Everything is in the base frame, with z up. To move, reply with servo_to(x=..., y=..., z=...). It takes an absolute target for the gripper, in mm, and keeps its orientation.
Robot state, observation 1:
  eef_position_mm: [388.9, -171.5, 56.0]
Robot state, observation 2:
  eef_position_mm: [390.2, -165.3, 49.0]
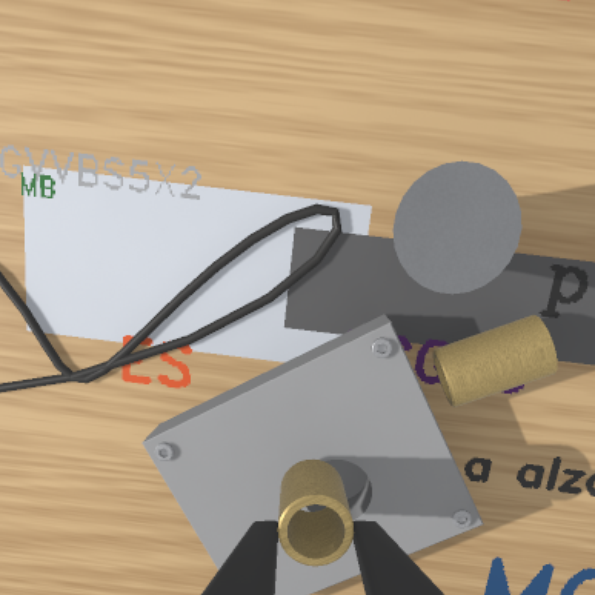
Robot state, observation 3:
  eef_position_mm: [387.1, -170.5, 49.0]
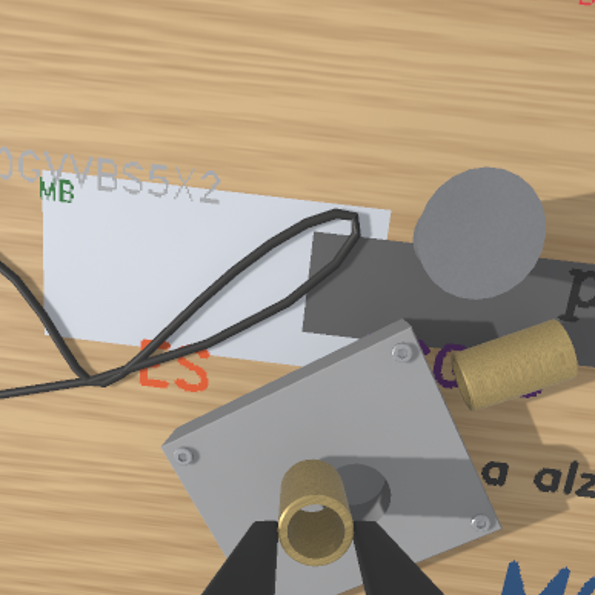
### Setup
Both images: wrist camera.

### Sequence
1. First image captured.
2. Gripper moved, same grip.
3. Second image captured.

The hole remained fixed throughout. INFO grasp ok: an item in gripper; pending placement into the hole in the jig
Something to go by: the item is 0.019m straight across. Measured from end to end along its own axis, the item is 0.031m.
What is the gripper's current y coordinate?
-170.5 mm

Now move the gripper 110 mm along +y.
servo_to(x=387.1, y=-60.5, z=49.0)

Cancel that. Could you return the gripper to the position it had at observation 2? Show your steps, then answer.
Now at [387.1, -170.5, 49.0]
Move by [3.1, 5.2, 0.0]
x: 387.1 + 3.1 = 390.2
y: -170.5 + 5.2 = -165.3
z: 49.0 + 0.0 = 49.0
So: servo_to(x=390.2, y=-165.3, z=49.0)
